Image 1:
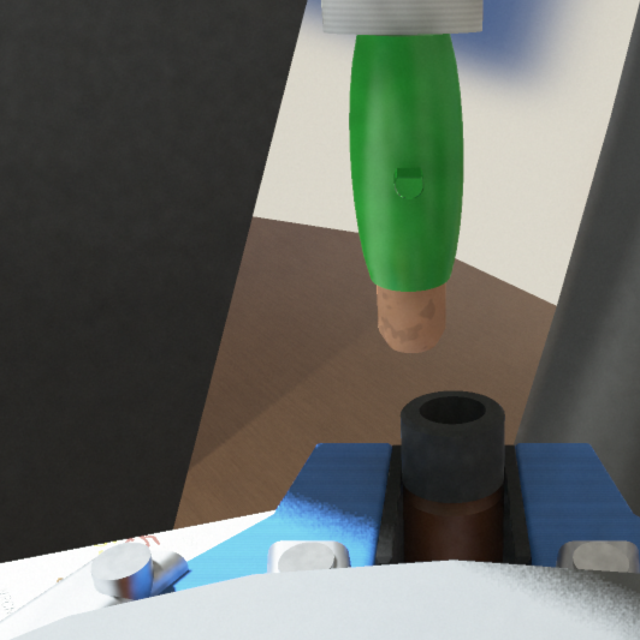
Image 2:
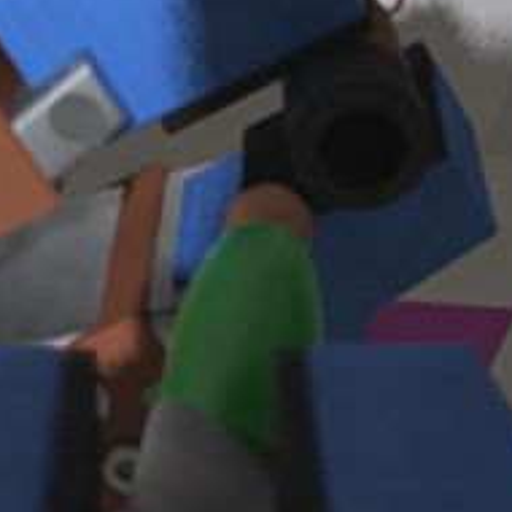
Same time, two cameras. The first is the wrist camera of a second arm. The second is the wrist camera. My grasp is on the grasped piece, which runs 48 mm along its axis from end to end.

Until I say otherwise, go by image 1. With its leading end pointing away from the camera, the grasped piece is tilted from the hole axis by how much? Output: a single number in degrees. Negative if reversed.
+11
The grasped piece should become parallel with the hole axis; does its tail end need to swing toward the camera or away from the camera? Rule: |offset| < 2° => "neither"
Away
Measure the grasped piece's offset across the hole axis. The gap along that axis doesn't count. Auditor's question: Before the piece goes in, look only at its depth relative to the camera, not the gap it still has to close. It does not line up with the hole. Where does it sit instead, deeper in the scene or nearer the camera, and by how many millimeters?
Nearer the camera, 6 mm
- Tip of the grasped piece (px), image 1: (412,340)
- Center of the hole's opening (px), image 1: (452,409)
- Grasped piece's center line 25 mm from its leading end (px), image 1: (404,59)
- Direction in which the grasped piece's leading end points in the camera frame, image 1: [0.00, 0.90, 0.43]
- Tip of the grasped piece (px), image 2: (271,212)
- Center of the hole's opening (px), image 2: (362,149)
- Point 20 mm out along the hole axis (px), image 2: (395,280)
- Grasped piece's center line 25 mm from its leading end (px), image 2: (226,451)
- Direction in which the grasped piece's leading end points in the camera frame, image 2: [0.16, -0.43, 0.89]
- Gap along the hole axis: 10 mm
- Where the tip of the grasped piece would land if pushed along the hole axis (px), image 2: (264,152)
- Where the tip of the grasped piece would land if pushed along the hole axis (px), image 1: (414,438)
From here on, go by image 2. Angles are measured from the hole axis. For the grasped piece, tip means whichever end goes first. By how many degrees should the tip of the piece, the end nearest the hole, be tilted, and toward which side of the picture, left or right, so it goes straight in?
10° to the left
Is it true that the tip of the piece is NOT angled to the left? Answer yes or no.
yes
